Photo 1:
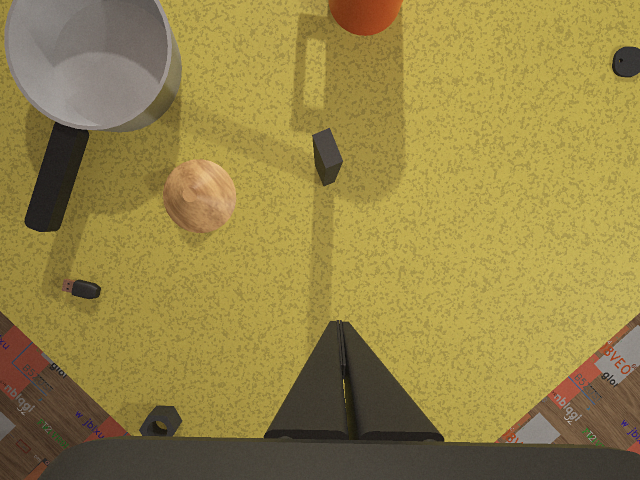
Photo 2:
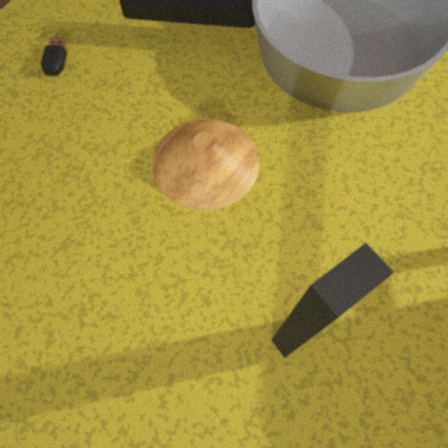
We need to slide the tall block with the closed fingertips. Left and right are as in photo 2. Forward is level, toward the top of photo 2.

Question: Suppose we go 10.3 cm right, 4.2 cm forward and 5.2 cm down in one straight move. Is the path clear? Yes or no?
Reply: Yes
